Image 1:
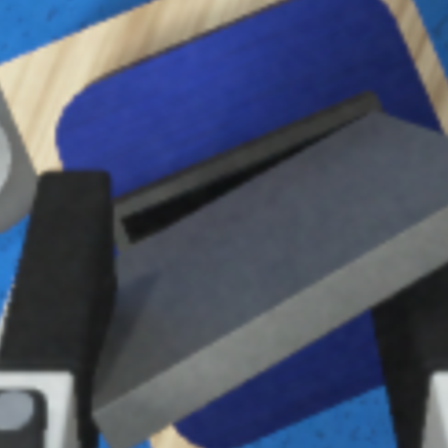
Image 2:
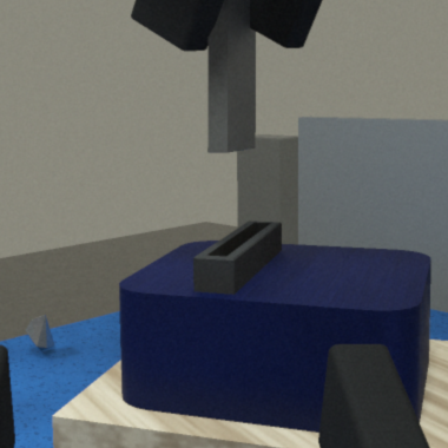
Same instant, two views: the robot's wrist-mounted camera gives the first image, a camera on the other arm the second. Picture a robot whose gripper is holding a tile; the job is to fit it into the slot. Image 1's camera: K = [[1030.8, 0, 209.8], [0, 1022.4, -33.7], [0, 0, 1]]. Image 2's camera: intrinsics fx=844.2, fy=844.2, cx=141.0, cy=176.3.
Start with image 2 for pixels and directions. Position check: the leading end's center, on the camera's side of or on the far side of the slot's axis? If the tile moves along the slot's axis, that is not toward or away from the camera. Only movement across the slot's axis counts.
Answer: Camera's side

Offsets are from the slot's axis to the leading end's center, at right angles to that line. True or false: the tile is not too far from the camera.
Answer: True

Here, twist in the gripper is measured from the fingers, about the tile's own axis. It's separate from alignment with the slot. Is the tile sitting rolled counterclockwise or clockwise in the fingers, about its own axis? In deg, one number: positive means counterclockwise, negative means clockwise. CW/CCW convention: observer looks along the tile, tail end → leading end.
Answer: 29

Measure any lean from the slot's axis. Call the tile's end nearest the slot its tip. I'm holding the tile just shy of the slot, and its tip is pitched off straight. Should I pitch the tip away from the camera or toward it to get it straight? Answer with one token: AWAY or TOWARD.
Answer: AWAY

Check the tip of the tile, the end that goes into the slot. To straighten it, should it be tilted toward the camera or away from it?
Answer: Away from it

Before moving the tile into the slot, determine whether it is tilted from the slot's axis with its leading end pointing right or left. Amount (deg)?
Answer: Left, 1°

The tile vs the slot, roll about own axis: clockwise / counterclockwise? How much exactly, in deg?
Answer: Counterclockwise, 6°

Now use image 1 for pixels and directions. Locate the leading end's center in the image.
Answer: x=248, y=198

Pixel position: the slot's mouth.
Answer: x=250, y=178

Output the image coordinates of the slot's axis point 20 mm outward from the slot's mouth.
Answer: x=258, y=196

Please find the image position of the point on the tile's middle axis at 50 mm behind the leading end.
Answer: x=294, y=263

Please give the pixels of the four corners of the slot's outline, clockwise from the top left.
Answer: x=119, y=218, x=369, y=112, x=380, y=138, x=130, y=244

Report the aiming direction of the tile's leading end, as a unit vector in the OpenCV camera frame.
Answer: [-0.08, 0.06, 0.99]

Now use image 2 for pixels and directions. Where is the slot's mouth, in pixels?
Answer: x=241, y=237

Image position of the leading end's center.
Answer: x=234, y=150

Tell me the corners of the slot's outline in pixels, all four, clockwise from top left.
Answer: x=206, y=255, x=254, y=222, x=271, y=223, x=226, y=256

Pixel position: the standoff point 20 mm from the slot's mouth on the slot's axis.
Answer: x=241, y=172

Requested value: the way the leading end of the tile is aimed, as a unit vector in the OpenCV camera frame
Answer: [0.00, 1.00, 0.06]

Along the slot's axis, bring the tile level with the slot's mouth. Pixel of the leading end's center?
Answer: x=234, y=238

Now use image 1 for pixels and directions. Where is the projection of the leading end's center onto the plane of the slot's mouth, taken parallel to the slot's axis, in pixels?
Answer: x=239, y=173

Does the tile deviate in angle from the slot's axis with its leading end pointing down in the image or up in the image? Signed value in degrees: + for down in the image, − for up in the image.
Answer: 1
